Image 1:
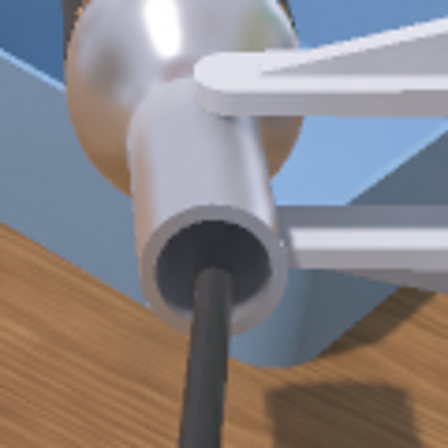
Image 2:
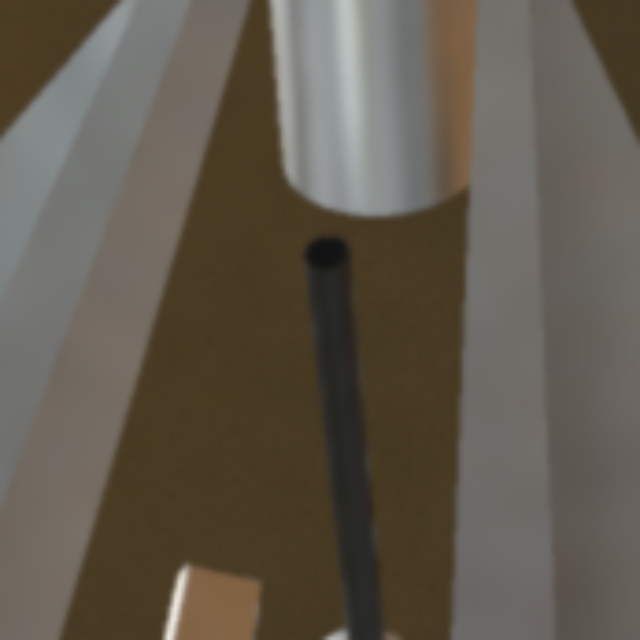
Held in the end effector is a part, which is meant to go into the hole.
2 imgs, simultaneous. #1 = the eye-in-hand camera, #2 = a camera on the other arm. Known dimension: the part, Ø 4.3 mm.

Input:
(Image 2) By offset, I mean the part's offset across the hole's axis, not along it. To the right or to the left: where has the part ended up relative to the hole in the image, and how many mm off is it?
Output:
To the left, 5.7 mm
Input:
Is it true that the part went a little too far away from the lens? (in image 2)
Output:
Yes
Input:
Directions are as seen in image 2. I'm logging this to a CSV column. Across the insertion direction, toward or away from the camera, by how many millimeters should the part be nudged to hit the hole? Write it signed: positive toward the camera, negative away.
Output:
1.3
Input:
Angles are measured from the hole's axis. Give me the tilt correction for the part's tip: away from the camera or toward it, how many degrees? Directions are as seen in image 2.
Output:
Away from the camera, 8°
